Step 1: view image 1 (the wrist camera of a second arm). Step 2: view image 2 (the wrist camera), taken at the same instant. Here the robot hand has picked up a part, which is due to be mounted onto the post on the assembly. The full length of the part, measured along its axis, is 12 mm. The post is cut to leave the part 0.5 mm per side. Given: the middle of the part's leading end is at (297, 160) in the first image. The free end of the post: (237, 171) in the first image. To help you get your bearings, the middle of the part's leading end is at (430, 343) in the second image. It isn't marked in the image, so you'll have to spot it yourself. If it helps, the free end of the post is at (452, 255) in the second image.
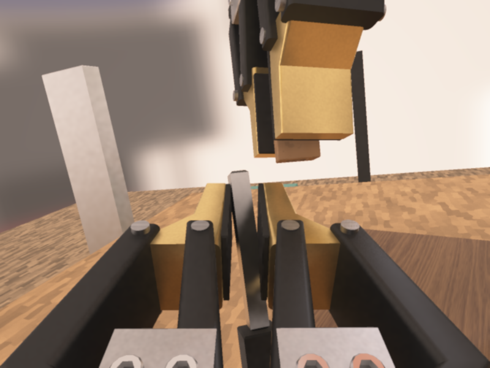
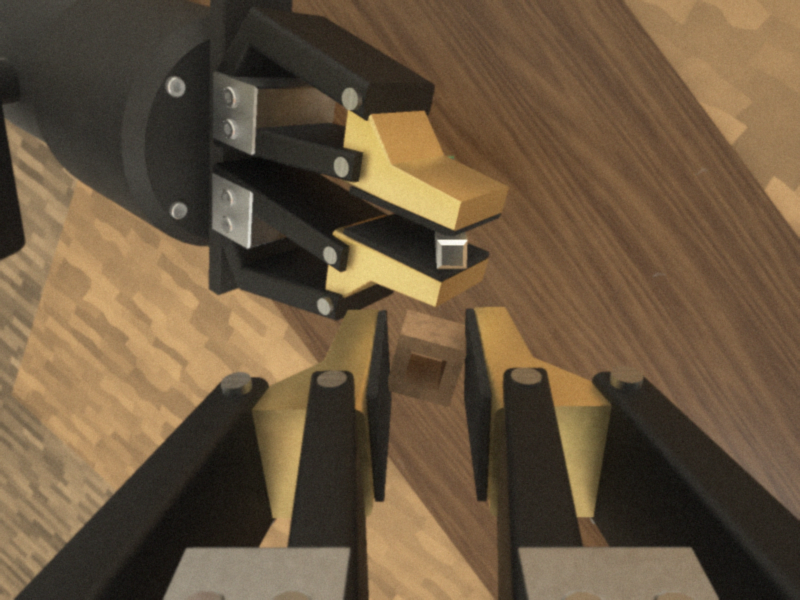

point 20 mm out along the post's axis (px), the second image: (457, 288)
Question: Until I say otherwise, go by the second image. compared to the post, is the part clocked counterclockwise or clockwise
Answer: clockwise
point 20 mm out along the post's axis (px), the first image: (229, 114)
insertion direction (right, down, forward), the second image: [0.04, -0.36, 0.93]
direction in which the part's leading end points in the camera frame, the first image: [0.08, 1.00, -0.02]
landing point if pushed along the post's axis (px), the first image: (297, 163)
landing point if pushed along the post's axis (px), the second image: (430, 341)
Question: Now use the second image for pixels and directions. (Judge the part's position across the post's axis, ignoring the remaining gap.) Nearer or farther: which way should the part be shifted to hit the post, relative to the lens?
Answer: Nearer
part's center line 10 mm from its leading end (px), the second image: (425, 366)
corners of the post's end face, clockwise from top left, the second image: (441, 245), (463, 245), (462, 265), (441, 265)
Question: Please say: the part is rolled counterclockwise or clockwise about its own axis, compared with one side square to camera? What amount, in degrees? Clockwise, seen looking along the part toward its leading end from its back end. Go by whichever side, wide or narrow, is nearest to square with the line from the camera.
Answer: clockwise, 5°
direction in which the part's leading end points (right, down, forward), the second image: [0.14, -0.39, 0.91]
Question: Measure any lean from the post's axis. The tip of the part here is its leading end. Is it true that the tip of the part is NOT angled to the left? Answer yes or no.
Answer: yes
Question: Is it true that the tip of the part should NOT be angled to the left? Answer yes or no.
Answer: no
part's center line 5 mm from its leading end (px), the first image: (295, 145)
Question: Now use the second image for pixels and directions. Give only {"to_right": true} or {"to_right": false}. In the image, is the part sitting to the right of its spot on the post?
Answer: {"to_right": false}
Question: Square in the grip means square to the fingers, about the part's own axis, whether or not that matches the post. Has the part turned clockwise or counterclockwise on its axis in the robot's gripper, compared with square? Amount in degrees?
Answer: clockwise, 15°
